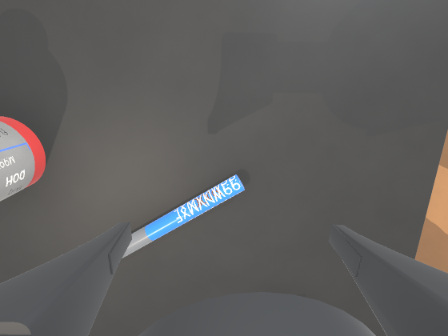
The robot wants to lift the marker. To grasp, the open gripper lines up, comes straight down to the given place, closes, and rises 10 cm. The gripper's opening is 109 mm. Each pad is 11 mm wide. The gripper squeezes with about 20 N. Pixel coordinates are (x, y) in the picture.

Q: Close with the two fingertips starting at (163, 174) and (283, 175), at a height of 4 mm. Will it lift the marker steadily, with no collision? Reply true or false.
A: false
